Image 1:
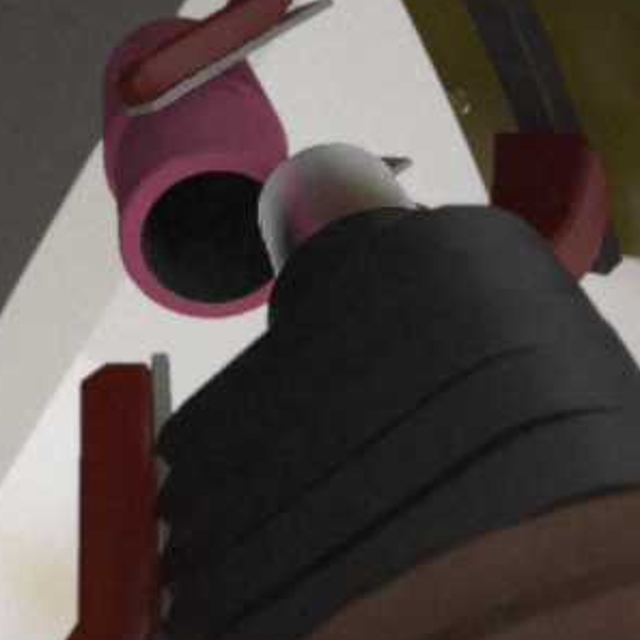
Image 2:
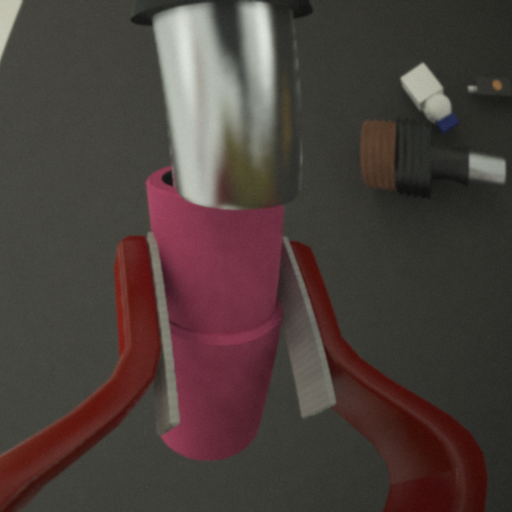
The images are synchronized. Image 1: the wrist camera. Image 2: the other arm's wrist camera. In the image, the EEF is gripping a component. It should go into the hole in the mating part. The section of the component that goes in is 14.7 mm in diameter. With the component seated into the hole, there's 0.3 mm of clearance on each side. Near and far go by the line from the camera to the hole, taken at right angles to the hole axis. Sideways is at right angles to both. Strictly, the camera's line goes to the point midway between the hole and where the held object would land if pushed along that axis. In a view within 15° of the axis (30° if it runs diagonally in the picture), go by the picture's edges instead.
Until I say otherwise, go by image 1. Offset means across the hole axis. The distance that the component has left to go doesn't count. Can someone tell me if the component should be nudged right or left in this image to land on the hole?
It should be nudged left.
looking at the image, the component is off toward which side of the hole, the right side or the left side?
the right side
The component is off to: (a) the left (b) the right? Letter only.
b
